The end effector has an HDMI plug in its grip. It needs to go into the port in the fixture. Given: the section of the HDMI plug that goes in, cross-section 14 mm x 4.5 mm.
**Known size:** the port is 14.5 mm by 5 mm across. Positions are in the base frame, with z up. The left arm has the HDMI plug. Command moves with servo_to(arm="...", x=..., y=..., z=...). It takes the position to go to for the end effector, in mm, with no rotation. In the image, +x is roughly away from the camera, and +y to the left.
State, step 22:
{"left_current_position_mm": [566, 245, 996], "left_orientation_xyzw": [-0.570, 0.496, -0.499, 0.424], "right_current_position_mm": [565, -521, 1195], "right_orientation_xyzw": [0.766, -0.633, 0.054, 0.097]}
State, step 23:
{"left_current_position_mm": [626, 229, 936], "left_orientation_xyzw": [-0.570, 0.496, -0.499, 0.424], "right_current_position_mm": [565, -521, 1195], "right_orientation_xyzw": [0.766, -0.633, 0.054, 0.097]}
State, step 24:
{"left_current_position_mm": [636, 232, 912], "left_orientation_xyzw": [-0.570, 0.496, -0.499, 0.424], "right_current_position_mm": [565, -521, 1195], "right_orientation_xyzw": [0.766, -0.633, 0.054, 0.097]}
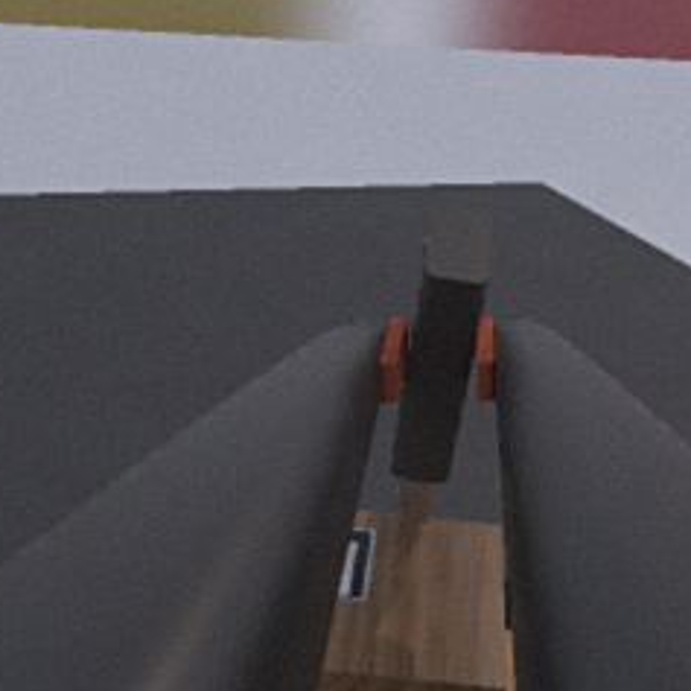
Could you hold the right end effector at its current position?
servo_to(arm="right", x=565, y=-521, z=1195)
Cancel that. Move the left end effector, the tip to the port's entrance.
servo_to(arm="left", x=621, y=240, z=909)
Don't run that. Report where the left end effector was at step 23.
[626, 229, 936]
